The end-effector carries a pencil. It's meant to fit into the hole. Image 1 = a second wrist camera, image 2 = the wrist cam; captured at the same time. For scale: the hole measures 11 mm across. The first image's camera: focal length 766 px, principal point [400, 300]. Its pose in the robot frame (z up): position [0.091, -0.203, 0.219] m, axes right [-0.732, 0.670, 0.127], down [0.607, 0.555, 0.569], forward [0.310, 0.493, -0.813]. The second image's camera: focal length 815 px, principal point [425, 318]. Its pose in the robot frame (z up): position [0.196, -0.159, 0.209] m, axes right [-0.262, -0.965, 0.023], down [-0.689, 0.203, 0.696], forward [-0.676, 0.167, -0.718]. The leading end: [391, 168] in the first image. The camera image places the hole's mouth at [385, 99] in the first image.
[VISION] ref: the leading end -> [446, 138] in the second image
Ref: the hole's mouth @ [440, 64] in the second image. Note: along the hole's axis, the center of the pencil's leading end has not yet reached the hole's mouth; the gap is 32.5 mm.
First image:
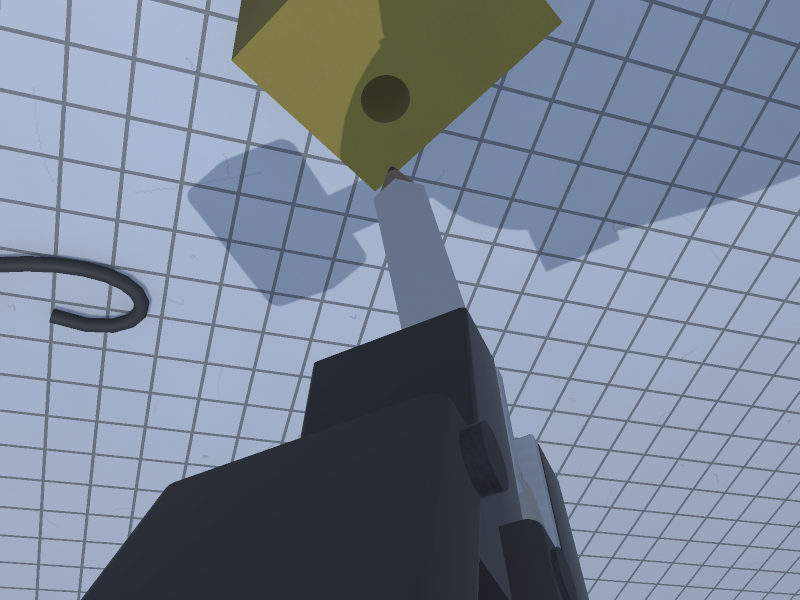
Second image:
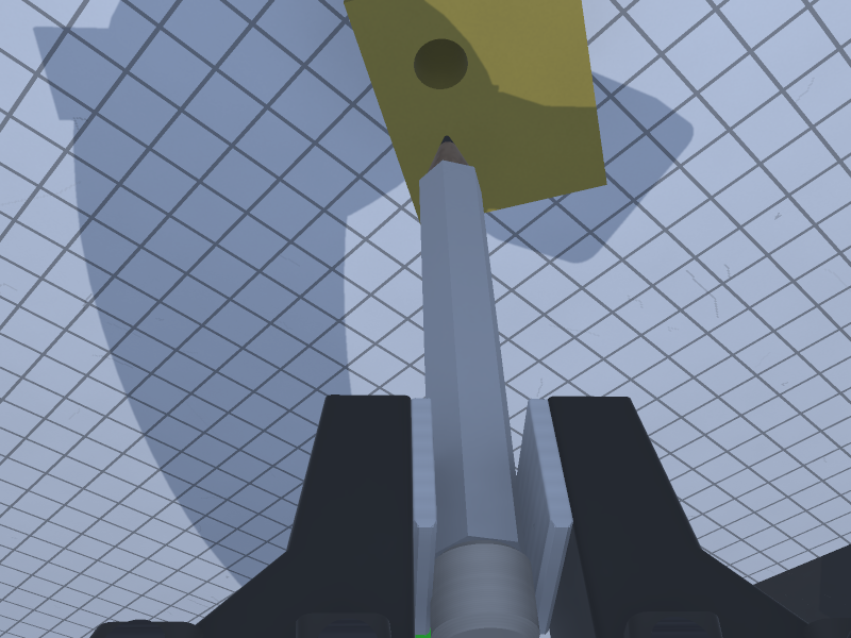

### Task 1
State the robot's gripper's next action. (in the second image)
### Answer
Shift the pencil 3 mm away from the camera. Then push it straight in.
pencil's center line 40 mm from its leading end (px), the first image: [424, 286]
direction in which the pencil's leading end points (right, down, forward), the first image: [-0.13, -0.57, 0.81]
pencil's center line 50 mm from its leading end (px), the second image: [463, 348]
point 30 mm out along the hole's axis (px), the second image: [447, 144]
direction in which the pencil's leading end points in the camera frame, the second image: [-0.02, -0.70, 0.72]
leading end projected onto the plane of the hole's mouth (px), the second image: [440, 51]
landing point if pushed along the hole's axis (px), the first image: [374, 106]

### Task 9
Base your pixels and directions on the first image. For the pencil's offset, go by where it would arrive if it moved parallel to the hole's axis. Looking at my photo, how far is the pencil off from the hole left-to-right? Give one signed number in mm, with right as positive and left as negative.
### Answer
-3 mm
